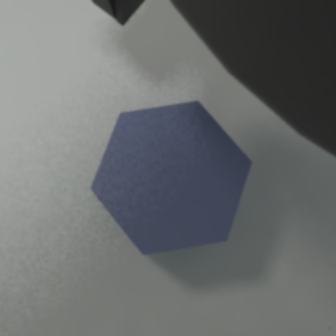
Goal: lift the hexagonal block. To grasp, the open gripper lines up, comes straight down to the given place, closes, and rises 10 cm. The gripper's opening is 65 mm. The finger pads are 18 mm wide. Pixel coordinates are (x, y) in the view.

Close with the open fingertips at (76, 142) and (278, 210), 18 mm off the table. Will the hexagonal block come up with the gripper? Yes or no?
Yes
